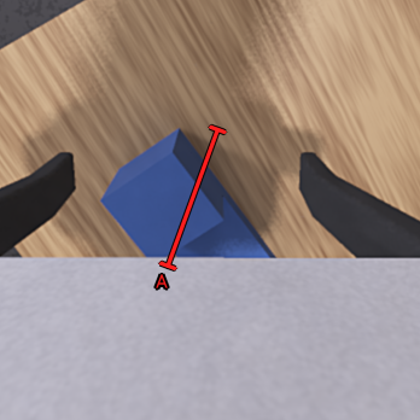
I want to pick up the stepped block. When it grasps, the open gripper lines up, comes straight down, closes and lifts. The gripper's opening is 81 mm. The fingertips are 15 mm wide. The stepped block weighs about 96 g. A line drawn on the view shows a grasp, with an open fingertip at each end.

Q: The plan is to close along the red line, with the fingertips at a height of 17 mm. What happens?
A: It slips out as the fingers close.
